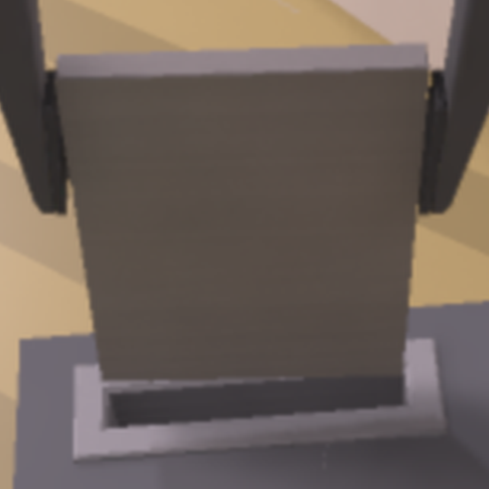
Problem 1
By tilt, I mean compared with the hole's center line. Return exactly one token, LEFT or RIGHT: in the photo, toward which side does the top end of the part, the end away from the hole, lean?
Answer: RIGHT

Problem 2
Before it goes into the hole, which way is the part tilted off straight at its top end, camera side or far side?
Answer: Far side

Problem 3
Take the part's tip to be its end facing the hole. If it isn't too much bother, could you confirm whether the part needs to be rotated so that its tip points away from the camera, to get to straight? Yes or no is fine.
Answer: Yes

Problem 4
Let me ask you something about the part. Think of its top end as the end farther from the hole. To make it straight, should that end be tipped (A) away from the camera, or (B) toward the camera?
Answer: B
